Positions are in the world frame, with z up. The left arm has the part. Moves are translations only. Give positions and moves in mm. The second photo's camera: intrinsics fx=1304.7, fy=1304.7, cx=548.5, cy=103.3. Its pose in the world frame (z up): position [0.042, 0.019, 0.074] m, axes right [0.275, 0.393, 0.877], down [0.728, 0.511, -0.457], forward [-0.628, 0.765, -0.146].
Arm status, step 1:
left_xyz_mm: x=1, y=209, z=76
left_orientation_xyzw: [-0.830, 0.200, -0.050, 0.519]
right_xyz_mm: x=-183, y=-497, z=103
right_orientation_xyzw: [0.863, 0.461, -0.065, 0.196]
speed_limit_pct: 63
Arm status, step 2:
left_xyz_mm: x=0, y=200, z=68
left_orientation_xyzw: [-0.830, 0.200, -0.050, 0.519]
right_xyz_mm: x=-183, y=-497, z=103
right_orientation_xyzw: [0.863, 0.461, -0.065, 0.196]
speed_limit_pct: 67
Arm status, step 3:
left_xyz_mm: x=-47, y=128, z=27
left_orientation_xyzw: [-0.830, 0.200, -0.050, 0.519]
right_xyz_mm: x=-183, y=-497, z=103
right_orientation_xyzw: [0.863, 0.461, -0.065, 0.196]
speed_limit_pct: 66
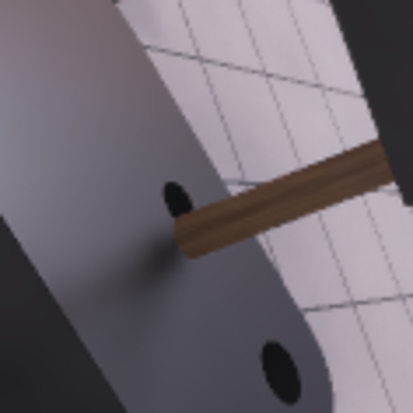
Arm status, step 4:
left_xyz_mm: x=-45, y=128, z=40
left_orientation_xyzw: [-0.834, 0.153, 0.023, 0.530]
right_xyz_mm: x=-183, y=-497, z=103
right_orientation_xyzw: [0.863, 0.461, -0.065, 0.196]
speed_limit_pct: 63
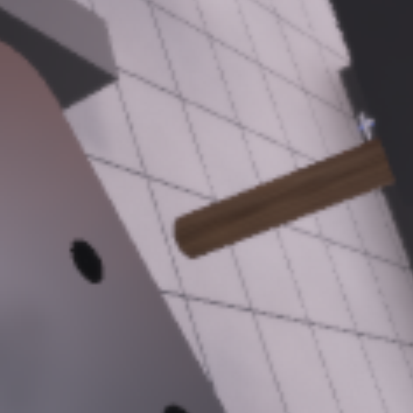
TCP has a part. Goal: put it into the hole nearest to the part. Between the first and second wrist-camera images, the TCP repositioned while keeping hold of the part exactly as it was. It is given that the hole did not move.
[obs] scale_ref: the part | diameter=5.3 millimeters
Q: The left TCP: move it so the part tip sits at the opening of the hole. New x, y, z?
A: x=-51, y=130, z=25
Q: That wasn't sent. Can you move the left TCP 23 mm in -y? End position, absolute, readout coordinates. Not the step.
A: x=-45, y=105, z=40
